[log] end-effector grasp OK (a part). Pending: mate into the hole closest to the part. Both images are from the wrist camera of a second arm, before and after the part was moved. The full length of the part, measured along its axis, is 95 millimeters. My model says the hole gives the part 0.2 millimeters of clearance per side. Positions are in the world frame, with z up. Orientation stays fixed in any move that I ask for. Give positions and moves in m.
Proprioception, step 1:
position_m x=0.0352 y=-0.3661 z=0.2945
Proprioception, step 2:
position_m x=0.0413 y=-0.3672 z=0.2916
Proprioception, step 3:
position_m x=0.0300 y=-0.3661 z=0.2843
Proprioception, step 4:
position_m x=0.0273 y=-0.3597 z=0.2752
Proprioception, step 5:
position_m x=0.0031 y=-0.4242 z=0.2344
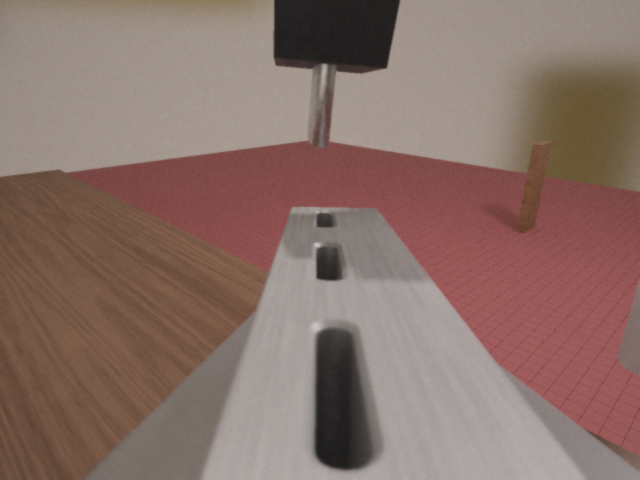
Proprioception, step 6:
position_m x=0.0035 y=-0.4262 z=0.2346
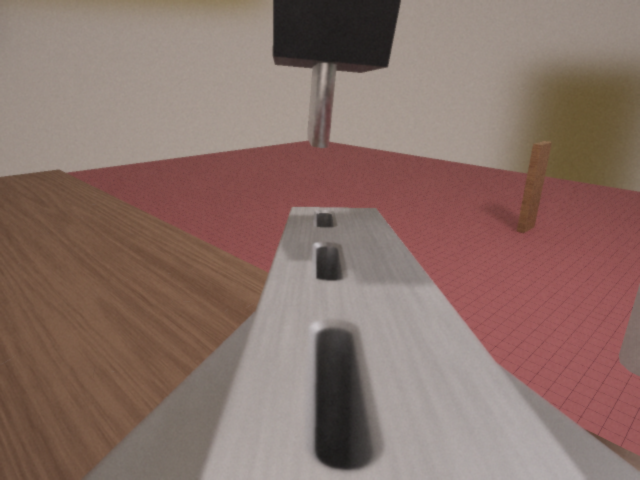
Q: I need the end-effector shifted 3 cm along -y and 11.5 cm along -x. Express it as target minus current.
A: x=-0.1150 y=-0.0300 z=0.0000
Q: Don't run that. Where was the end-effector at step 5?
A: x=0.0031 y=-0.4242 z=0.2344
